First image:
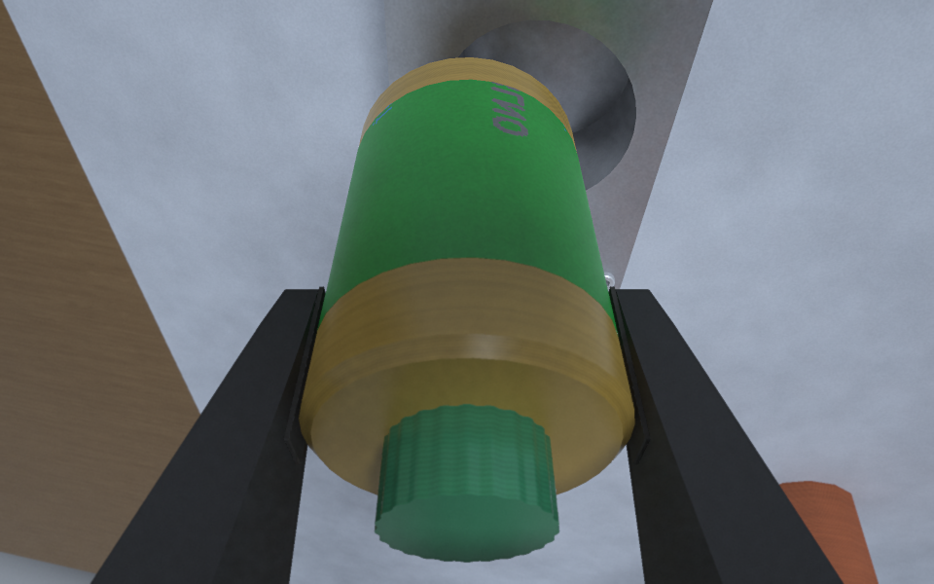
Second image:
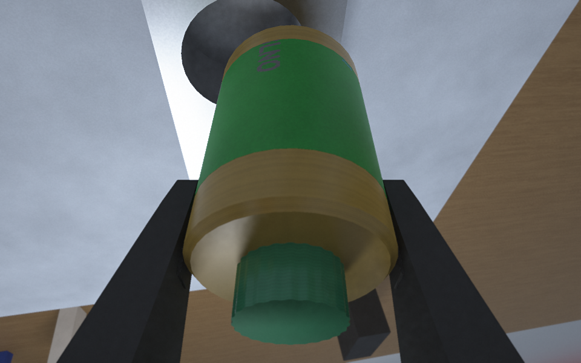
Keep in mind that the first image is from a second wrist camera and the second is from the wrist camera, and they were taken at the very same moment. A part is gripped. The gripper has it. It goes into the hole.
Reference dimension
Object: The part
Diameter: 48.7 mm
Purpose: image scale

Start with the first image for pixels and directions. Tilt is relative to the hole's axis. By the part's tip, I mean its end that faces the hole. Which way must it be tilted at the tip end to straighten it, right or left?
right
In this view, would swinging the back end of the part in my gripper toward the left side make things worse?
No
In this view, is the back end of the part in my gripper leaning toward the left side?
No
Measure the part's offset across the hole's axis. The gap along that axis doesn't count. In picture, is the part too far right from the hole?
No
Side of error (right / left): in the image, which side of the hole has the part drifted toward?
Left
